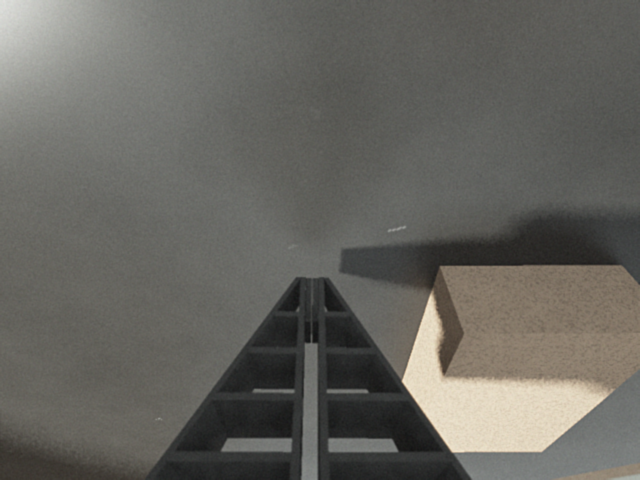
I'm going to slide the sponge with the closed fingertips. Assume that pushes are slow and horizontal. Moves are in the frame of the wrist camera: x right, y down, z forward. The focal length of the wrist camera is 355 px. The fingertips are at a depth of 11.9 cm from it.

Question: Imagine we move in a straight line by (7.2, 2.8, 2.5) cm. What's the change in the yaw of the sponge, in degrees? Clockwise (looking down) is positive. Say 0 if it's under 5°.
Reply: 16
